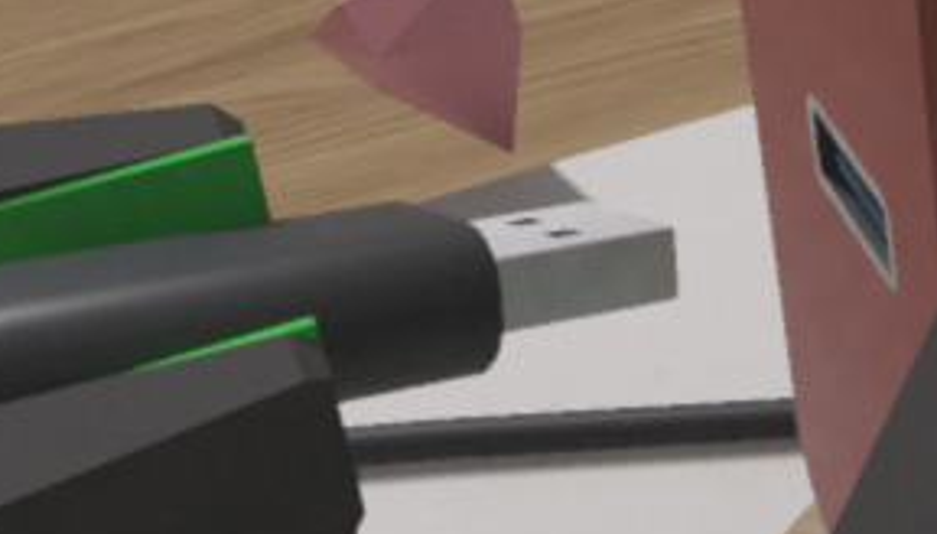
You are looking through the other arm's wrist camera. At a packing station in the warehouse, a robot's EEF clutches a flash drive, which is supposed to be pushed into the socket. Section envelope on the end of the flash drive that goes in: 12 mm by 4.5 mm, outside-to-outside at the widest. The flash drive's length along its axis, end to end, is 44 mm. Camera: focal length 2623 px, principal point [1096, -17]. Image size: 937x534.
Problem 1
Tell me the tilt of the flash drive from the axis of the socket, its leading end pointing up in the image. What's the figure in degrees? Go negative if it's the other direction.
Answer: -6

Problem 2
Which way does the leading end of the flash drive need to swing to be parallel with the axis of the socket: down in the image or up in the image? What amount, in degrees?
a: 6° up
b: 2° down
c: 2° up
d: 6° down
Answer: a

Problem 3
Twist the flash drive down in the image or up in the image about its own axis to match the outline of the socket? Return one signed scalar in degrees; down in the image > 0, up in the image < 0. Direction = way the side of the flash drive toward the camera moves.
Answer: +22

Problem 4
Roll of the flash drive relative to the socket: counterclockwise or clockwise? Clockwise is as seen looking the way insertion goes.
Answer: Counterclockwise

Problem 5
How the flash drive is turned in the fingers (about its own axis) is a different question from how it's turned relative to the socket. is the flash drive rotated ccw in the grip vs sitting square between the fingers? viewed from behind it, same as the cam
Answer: yes

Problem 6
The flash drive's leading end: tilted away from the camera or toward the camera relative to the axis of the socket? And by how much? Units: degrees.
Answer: 17° away
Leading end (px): [632, 248]
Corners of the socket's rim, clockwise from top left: [812, 105], [885, 210], [892, 279], [820, 172]
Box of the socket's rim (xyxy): [812, 105, 892, 279]
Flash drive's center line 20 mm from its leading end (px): [311, 308]
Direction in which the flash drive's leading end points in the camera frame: [0.80, -0.11, 0.59]
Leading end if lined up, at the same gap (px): [636, 256]
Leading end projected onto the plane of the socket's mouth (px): [847, 183]
